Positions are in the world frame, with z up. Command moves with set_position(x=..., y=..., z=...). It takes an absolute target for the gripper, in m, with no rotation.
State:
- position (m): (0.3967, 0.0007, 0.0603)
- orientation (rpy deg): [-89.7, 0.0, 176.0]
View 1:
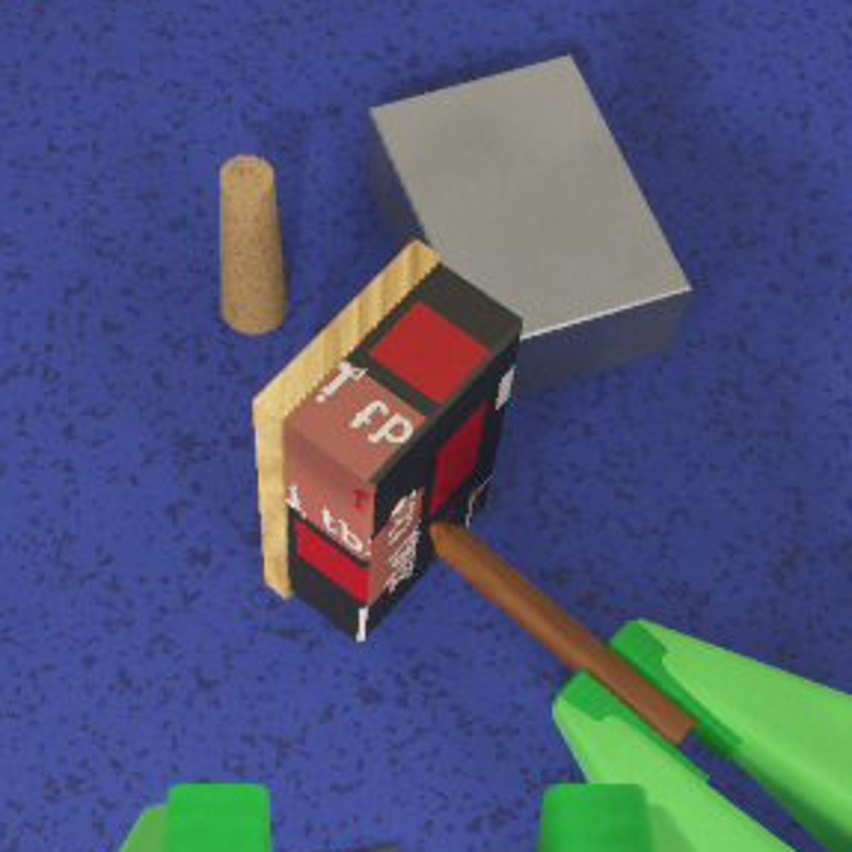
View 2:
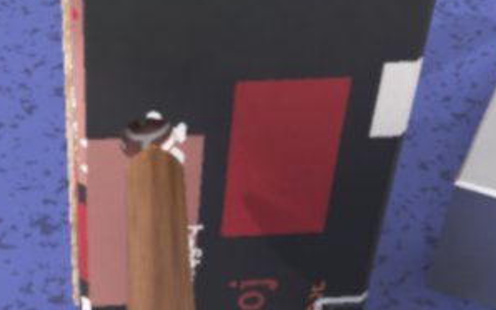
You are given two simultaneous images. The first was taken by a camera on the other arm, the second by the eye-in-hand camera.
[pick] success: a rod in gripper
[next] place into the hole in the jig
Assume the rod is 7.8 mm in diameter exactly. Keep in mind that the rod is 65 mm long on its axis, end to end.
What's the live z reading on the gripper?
0.0603 m

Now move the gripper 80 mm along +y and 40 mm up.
set_position(x=0.3967, y=0.0807, z=0.1003)

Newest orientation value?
[-89.7, 0.0, 176.0]
